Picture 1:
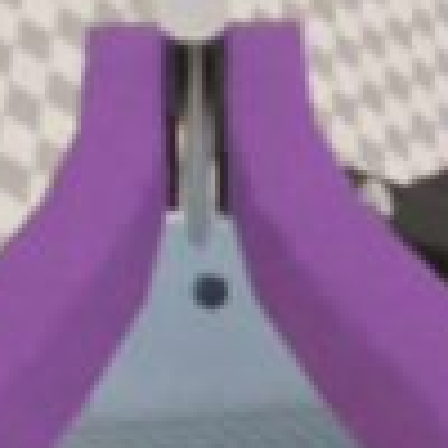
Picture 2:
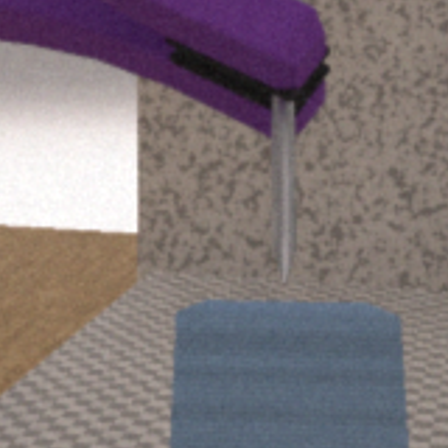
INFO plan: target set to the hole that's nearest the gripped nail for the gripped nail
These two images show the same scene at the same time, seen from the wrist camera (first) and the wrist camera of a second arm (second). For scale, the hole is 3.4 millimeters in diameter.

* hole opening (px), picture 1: [210, 290]
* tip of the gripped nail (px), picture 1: [199, 248]
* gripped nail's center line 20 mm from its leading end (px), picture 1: [196, 128]
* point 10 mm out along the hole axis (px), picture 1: [209, 237]
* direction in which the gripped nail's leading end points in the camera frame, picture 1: [0.00, 0.55, 0.84]
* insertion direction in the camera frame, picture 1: [0.00, 0.55, 0.84]
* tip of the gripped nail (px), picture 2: [284, 283]
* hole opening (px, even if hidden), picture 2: [289, 361]
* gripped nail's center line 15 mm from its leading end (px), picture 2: [283, 159]
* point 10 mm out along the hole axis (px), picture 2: [288, 269]
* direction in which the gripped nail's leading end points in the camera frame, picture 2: [-0.07, 0.85, -0.53]
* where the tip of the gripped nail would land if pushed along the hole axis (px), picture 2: [285, 365]
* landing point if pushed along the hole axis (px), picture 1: [200, 295]

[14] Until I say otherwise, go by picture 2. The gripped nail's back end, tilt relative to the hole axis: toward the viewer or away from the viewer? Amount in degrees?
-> 0°

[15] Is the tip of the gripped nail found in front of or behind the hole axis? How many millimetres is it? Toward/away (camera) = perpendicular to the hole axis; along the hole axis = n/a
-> behind, 0.9 mm

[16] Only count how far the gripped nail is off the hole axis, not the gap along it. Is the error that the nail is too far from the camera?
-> Yes

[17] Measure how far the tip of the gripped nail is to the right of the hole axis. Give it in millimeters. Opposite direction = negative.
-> -0.4
